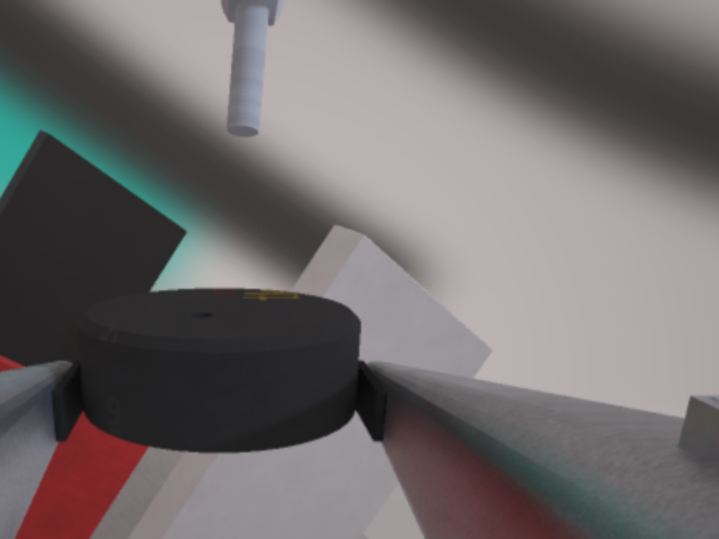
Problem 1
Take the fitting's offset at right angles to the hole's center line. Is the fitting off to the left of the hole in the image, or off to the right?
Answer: It's off to the right.

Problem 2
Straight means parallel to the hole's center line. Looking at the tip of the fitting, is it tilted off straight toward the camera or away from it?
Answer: Toward

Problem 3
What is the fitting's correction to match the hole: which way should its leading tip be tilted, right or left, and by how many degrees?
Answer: Right, 5 degrees

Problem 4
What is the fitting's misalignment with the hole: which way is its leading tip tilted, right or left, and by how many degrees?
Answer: Left, 5 degrees

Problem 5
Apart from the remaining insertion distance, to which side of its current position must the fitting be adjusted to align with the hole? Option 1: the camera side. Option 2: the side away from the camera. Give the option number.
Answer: 2

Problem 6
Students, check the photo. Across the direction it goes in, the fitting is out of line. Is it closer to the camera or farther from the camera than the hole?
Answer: Closer
